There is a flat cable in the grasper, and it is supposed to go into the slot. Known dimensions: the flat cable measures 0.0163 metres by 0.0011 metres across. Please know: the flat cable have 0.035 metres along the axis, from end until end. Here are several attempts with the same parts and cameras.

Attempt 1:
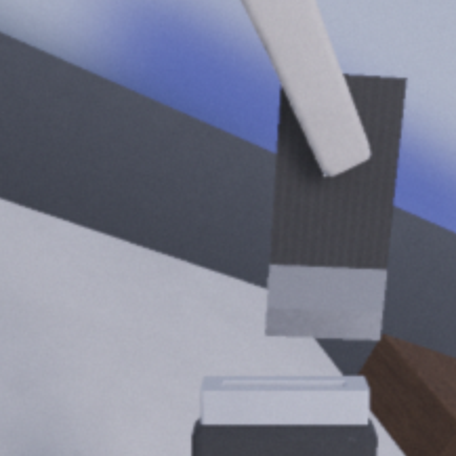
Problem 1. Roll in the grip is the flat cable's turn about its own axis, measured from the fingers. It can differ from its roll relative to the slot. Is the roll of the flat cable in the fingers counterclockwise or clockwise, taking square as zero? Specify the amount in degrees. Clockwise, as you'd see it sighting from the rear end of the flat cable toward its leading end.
counterclockwise, 5°

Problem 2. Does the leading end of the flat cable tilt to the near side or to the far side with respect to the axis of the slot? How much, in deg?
far side, 3°

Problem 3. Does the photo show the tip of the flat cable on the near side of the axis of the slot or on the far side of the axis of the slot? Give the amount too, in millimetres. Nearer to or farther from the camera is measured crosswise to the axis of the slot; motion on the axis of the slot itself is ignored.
far side, 0.5 mm

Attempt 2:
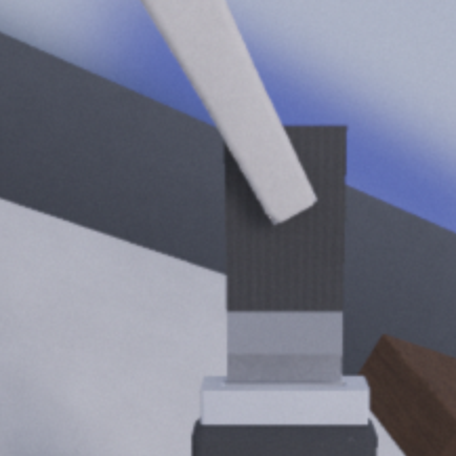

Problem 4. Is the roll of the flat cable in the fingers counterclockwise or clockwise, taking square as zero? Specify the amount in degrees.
0°

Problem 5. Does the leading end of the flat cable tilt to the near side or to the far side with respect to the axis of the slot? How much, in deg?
0°

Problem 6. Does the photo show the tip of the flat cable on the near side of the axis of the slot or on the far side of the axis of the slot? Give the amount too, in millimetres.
0.0 mm

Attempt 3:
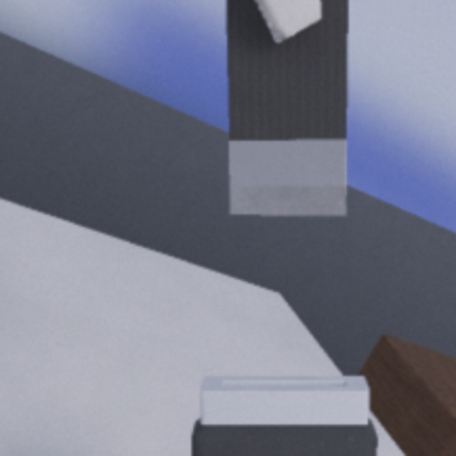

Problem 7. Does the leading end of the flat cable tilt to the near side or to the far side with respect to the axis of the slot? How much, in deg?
far side, 1°

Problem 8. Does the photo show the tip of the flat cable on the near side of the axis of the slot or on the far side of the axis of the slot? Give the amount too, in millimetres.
far side, 4.9 mm

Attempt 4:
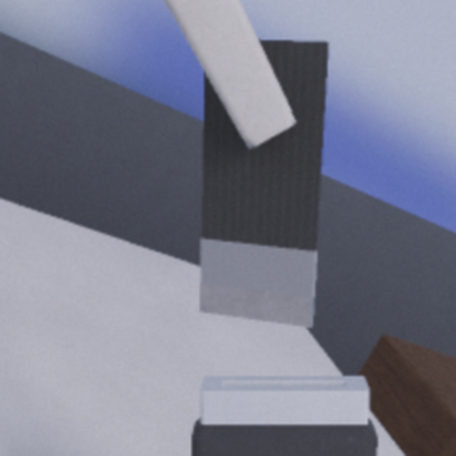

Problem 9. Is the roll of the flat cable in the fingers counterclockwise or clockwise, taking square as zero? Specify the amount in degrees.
clockwise, 23°

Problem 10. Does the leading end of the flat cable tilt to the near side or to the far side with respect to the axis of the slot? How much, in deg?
far side, 3°

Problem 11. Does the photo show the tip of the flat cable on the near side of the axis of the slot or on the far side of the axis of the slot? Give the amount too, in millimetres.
near side, 4.9 mm

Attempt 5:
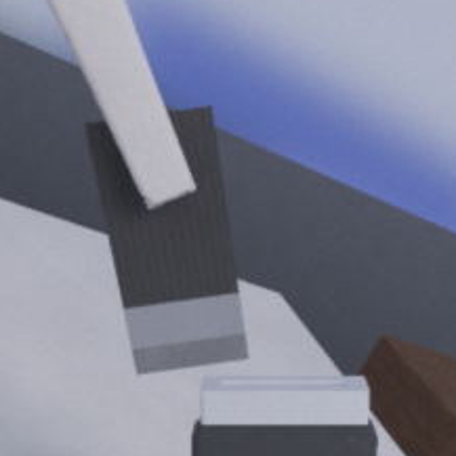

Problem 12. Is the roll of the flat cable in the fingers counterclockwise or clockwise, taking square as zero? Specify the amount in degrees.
clockwise, 2°

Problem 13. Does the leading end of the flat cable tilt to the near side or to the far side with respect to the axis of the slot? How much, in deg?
far side, 10°

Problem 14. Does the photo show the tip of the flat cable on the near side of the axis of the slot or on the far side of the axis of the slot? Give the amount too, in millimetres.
far side, 1.6 mm

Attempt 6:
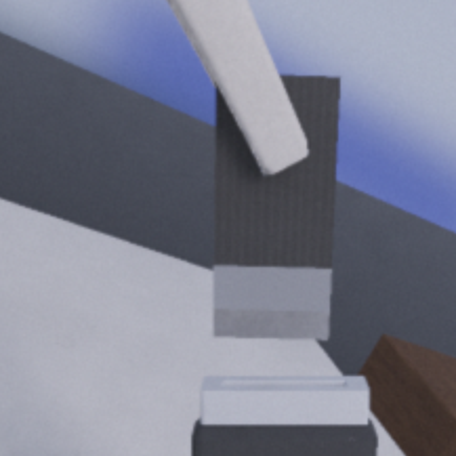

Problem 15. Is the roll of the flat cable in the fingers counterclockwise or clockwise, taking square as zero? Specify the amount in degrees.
clockwise, 5°

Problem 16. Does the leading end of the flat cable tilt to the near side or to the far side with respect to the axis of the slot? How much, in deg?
0°

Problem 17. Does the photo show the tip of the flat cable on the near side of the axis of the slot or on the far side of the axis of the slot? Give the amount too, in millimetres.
far side, 0.2 mm

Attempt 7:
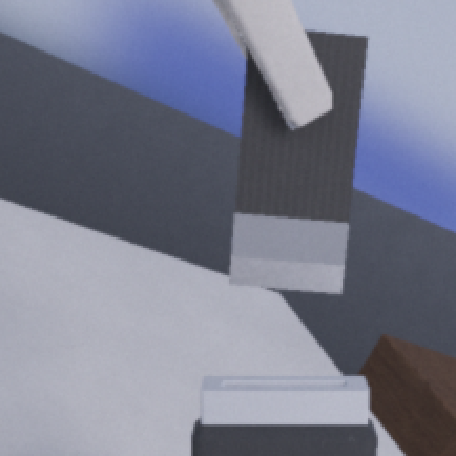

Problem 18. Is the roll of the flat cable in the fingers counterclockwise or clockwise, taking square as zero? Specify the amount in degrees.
clockwise, 5°

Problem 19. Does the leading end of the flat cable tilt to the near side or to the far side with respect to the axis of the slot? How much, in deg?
near side, 3°

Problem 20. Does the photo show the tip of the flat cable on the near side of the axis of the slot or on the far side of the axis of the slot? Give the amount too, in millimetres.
far side, 5.5 mm
